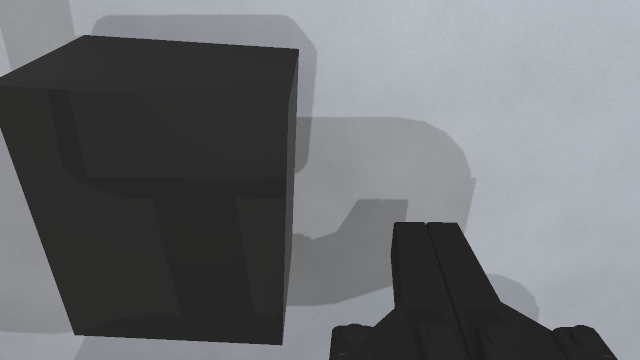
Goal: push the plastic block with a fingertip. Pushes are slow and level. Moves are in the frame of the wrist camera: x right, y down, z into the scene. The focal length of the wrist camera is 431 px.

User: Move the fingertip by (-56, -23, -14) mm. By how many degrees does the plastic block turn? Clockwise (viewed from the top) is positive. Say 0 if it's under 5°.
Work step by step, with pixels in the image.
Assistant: The push goes from (423, 239) to (192, 146).
In the image, it goes mostly left.
The center of mass is at (185, 193). Projected to the push's height, it's at (170, 224).
The push's line passes above the center of mass.
Pushing left, above the center of mass, turns it counterclockwise.
Answer: -34
